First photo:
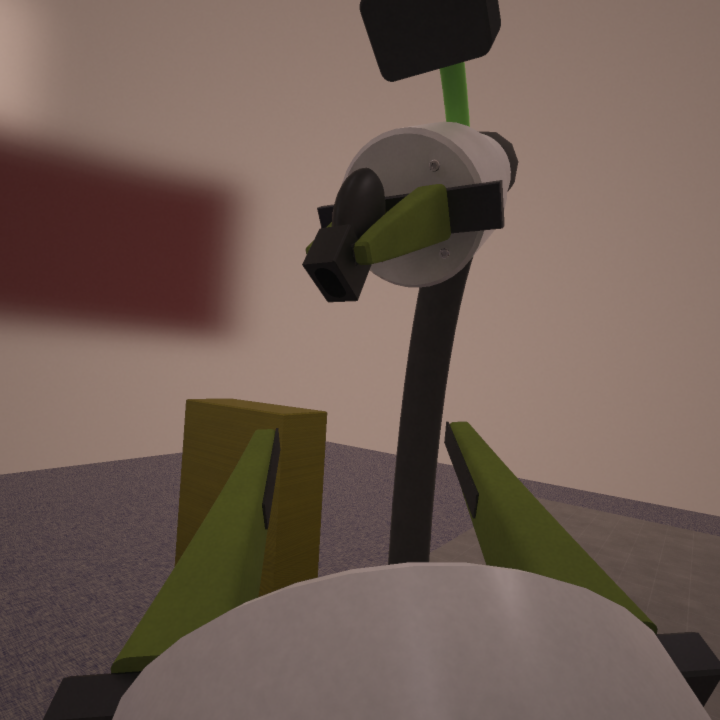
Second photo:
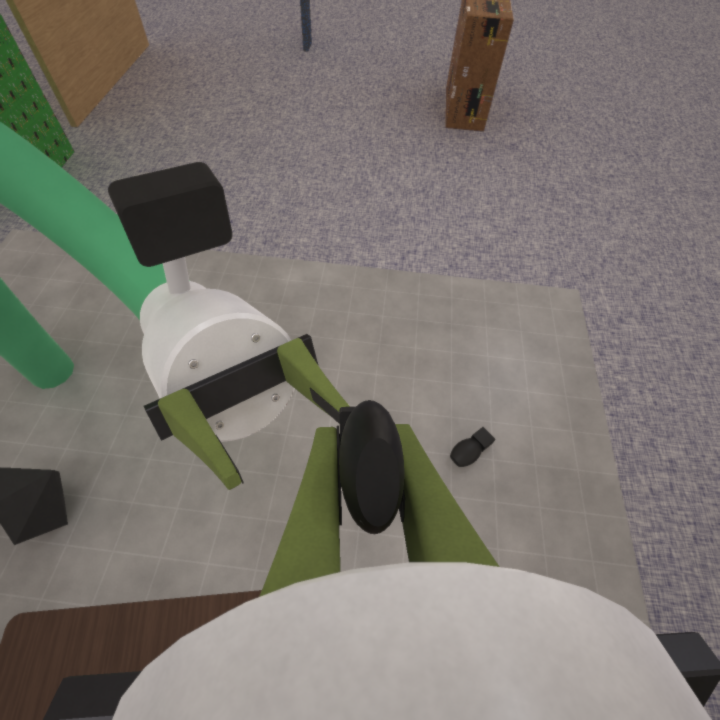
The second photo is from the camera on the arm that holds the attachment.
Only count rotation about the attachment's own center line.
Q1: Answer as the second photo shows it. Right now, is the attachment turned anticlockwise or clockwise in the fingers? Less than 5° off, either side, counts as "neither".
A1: neither
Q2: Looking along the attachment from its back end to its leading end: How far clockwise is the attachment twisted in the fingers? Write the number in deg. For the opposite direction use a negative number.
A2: 1
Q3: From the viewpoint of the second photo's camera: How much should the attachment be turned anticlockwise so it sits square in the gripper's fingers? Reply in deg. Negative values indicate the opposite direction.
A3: 1
